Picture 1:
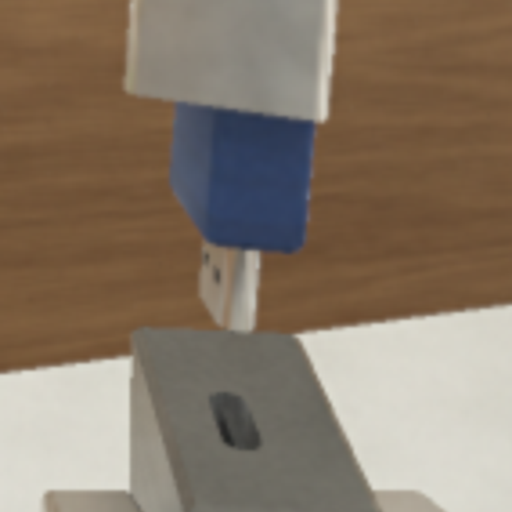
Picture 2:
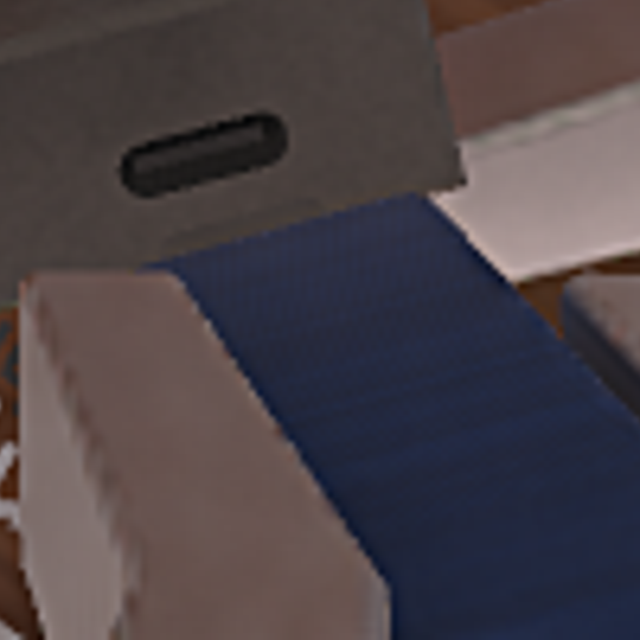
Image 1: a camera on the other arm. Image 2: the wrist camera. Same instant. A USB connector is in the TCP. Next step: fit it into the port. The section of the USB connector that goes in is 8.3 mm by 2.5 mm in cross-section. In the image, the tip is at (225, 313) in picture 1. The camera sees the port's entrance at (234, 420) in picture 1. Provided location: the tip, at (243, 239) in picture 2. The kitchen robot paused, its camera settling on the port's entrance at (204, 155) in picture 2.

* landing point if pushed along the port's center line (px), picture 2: (184, 173)
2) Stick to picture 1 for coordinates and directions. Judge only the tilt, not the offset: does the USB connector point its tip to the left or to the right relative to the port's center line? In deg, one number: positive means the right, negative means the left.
-3
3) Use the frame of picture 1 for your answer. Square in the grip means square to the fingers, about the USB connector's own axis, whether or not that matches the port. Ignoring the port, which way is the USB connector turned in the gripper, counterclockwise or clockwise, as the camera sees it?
It's turned counterclockwise in the gripper.
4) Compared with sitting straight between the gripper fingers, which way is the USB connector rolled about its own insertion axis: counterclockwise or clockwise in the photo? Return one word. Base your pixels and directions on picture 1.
counterclockwise
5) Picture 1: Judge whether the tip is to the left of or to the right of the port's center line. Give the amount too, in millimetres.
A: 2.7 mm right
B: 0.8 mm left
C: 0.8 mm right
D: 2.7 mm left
B
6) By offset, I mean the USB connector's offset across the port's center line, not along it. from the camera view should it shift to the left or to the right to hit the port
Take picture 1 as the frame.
to the right
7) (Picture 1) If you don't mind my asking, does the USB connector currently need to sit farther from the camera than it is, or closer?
closer
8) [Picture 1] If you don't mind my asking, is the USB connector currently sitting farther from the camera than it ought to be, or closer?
farther
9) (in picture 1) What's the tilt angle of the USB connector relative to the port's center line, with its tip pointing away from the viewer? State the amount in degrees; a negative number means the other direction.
-5
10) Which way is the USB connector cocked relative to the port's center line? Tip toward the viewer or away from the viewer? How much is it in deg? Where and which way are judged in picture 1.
toward, 5°
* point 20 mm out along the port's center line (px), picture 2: (376, 344)
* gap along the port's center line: 7.6 mm
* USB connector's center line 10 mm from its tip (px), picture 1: (236, 178)
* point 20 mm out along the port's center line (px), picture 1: (240, 153)
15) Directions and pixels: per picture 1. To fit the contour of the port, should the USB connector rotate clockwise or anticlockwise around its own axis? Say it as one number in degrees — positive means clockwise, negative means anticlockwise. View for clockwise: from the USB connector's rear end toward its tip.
3
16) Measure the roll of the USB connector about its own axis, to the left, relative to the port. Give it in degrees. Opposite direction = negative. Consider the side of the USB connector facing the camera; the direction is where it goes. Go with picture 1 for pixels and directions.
-3
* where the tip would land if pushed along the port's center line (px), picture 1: (223, 412)
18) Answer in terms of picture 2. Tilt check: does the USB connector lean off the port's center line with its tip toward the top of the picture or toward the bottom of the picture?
down
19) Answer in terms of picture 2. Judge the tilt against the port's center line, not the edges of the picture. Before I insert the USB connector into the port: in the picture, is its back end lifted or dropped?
Lifted
